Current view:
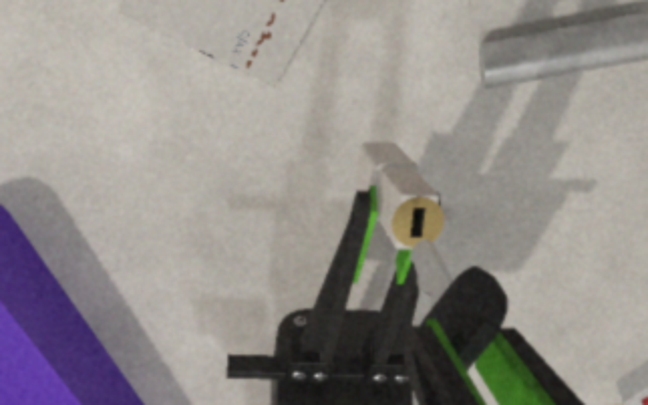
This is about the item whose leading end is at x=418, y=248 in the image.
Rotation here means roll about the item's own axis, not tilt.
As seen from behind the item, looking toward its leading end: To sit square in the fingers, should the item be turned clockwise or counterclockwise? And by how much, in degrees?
28° counterclockwise

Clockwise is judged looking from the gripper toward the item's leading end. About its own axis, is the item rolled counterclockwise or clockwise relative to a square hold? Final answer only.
Clockwise

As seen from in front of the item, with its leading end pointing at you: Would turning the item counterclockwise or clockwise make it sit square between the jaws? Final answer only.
Clockwise

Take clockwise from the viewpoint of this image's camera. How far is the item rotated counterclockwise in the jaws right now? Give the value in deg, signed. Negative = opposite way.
-28
